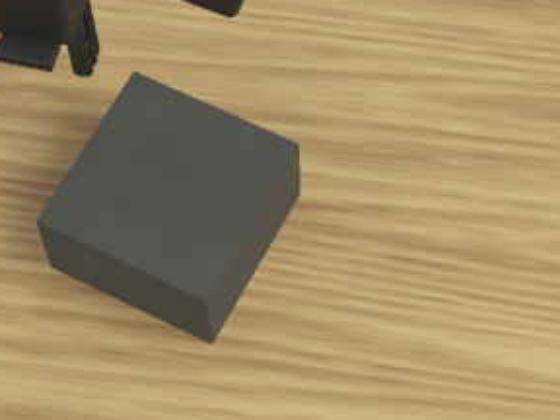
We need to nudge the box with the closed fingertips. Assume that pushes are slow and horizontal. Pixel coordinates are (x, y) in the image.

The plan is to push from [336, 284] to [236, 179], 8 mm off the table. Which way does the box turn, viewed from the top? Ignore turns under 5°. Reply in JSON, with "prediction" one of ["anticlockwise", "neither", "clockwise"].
{"prediction": "anticlockwise"}
